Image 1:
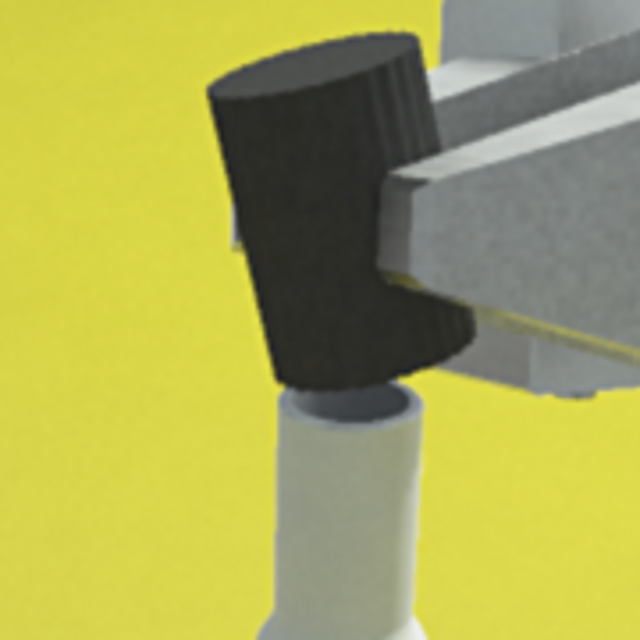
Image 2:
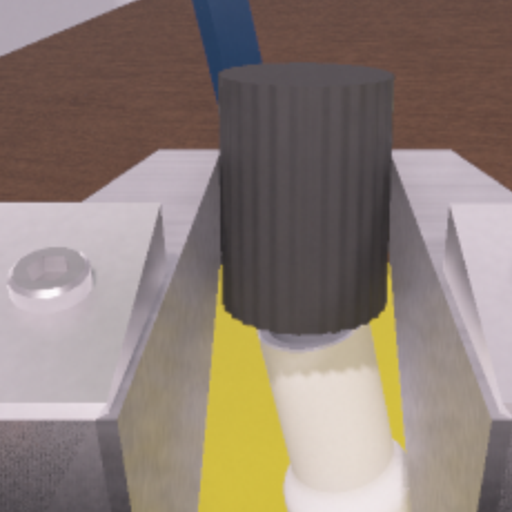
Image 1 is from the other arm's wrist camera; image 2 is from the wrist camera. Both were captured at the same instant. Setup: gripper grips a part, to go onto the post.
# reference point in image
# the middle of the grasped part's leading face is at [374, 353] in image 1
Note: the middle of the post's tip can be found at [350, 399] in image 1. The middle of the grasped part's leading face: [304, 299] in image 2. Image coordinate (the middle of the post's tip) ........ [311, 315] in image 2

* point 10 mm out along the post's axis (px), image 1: [355, 279]
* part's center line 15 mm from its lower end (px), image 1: [334, 169]
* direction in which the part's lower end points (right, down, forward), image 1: [0.23, 0.85, 0.47]
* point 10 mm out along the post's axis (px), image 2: [292, 233]
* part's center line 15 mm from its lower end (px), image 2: [305, 156]
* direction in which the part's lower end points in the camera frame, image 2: [-0.01, 0.97, 0.23]
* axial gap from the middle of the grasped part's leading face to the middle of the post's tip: 3 mm
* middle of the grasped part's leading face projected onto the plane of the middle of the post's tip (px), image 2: [310, 327]
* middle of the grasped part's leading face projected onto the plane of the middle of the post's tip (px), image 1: [373, 394]
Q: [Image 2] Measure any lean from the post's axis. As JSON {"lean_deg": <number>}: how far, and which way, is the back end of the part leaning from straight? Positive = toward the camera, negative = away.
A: {"lean_deg": -8}
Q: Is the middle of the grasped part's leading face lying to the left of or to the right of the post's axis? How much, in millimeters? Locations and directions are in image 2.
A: 0 mm
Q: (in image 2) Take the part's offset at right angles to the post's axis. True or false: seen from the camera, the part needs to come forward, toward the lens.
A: False
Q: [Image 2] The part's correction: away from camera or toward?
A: Away from the camera.
